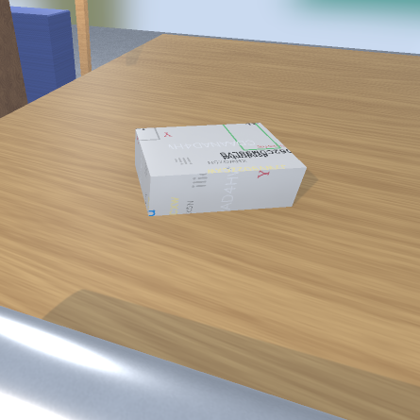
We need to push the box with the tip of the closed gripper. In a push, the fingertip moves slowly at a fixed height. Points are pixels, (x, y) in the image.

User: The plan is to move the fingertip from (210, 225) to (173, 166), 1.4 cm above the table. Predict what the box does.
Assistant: It slides, and turns clockwise by about 35° (seen from above).

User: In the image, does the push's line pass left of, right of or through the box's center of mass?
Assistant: Left of it

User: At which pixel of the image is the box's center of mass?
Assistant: (209, 165)

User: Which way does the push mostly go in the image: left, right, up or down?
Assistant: up
